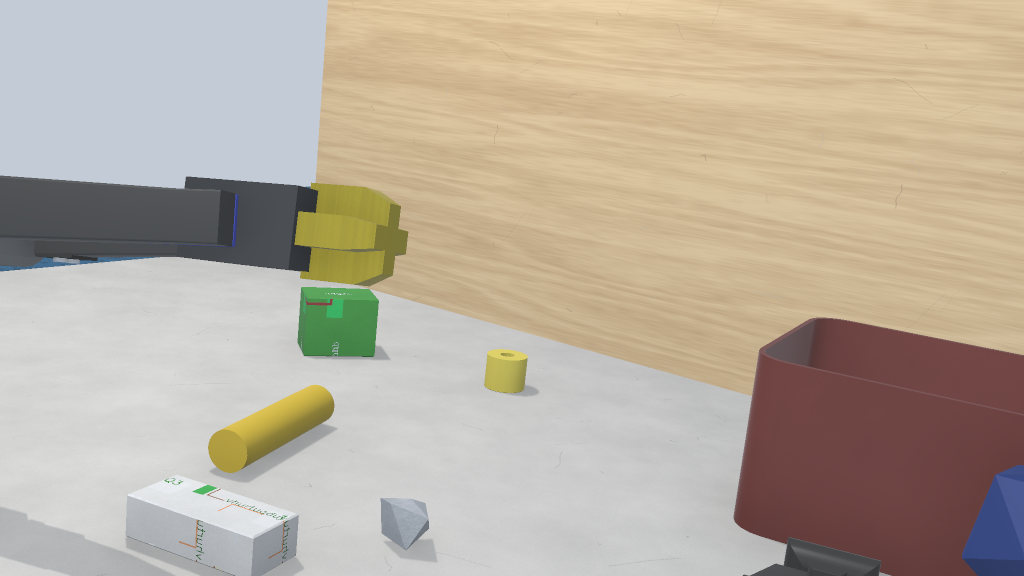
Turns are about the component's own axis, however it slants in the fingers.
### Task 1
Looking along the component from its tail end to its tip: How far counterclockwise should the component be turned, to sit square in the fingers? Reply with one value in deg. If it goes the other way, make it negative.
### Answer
0
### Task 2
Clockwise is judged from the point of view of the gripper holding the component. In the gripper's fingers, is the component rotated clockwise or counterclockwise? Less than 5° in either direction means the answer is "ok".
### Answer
ok
